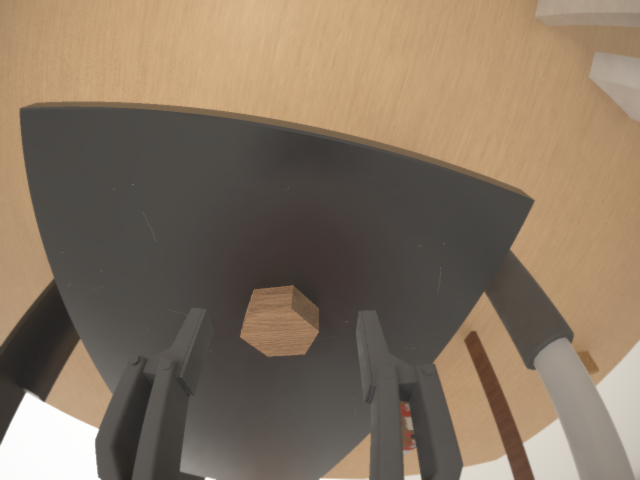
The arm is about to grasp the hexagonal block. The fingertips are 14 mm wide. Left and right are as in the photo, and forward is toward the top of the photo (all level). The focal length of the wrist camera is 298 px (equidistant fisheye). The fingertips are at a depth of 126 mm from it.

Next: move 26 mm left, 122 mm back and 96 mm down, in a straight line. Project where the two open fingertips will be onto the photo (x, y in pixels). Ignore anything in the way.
(240, 332) and (308, 334)

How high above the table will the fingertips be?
21 mm

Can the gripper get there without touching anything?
No

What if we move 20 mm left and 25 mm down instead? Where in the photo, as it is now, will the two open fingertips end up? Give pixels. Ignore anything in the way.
(188, 283) and (311, 286)

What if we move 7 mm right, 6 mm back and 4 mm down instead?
(228, 323) and (369, 324)
